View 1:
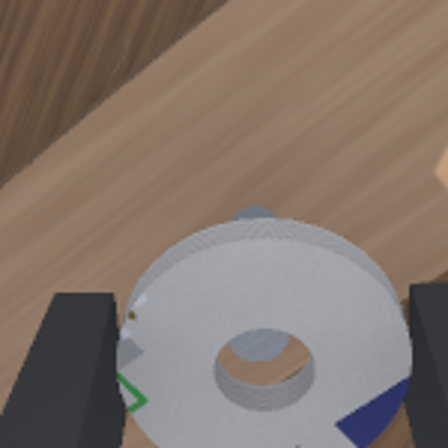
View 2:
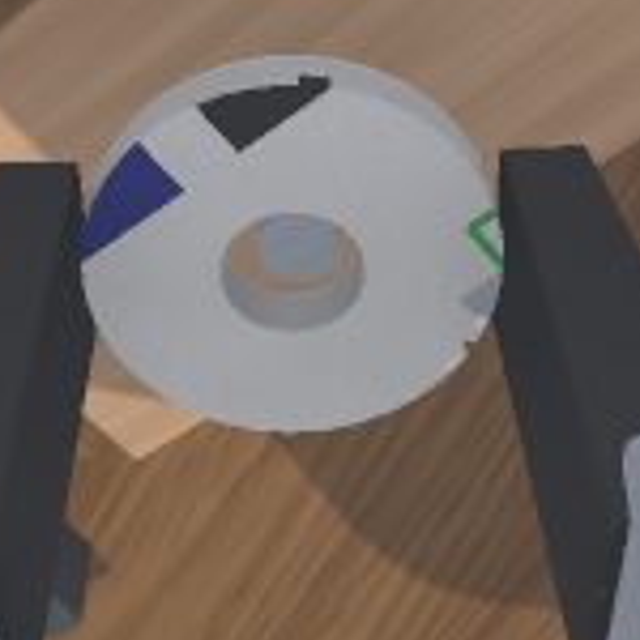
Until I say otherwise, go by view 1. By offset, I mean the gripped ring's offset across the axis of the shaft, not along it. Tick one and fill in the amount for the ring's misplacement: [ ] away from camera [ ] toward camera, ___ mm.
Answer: Away from camera, 1.5 mm

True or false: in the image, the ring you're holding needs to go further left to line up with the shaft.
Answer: True

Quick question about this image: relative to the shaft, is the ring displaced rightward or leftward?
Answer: It's displaced rightward.
